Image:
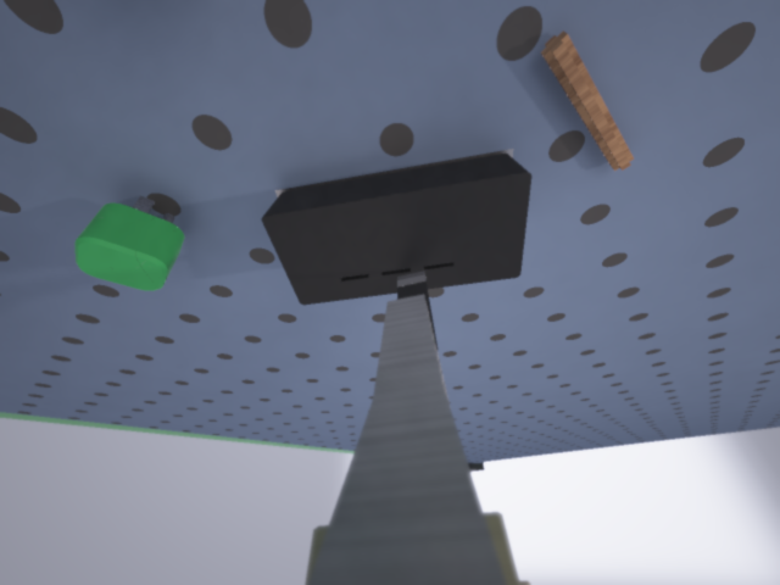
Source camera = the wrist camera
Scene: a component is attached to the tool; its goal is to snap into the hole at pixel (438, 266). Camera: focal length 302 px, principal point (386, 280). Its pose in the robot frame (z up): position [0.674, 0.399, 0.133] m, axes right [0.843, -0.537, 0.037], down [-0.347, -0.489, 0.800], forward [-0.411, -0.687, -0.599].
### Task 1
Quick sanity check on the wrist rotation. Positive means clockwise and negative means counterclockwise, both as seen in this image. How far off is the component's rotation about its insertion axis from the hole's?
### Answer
-5°
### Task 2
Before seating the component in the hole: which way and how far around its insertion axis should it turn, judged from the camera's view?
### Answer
clockwise 5°
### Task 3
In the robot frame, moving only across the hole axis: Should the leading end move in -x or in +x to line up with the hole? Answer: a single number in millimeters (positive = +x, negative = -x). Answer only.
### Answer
+13
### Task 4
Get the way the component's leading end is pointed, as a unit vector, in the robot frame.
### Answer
[-0.17, -0.40, -0.90]
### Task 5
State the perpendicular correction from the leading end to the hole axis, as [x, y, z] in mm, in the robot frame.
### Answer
[12.6, -5.9, 0.2]
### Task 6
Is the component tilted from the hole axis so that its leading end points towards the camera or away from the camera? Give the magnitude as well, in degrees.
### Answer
Away, 10°
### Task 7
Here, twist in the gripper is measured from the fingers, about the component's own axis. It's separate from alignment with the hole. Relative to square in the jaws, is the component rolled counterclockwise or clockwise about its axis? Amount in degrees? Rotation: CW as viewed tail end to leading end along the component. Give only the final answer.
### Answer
0°
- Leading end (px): (410, 274)
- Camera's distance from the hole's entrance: 15.1 cm
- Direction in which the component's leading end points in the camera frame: [0.04, -0.46, 0.89]
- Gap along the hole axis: 5 mm
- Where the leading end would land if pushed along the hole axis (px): (410, 269)
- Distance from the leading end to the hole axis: 14 mm
